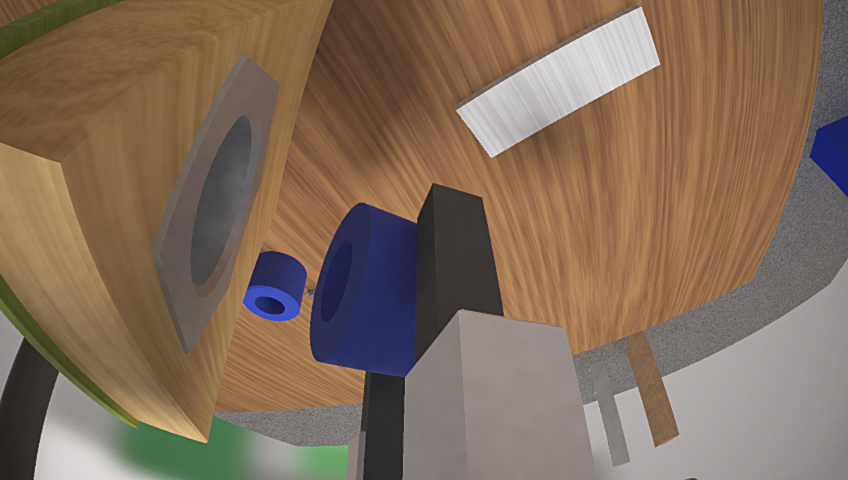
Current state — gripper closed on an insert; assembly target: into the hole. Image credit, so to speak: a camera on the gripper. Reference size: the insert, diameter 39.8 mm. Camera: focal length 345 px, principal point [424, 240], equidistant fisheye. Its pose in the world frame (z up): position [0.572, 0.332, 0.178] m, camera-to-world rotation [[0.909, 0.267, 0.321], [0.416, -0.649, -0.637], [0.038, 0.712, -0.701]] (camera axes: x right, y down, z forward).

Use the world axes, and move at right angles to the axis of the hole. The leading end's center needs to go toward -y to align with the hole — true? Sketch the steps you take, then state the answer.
Move toward the bottom of the picture ≈ -10.5 mm, along [0.00, -0.65, 0.76]
Move away from the viewer ≈ -2.8 mm, along [0.00, -0.76, -0.65]
y: -10.5 × -0.65 + -2.8 × -0.76 = 9.0 mm
Final answer: No

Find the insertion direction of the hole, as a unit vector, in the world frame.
[-1.00, 0.00, 0.00]

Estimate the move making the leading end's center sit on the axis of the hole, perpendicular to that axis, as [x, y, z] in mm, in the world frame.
[0.0, 9.0, -6.2]

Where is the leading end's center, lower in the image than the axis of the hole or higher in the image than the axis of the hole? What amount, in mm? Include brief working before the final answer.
Leading end at [335, 280], hole at [229, 203]
Gap along the axis ≈ 29.2 mm
Pushed straight in, it lands at [219, 248]
Its miss has a component of 45.5 px toward the bottom of the picture
Scale that way ≈ 4.33 px/mm
Offset = 45.5 / 4.33 = 10.5 mm
Final answer: 10.5 mm lower

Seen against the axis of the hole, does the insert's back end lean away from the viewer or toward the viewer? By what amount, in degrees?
8° away

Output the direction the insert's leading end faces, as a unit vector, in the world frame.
[-0.99, 0.14, 0.06]

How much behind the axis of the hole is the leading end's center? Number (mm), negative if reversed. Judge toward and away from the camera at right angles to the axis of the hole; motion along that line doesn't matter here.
+2.8

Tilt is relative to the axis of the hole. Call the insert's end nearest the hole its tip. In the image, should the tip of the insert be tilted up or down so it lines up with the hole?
down

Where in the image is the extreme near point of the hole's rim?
[206, 188]

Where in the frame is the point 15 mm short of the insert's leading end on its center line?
[389, 296]

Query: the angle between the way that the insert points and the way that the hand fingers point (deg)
96

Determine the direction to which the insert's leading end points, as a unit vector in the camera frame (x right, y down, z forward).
[-0.84, -0.31, -0.45]

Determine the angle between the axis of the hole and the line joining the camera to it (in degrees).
76

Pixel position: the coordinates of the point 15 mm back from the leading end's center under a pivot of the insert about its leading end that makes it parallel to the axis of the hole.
[393, 294]
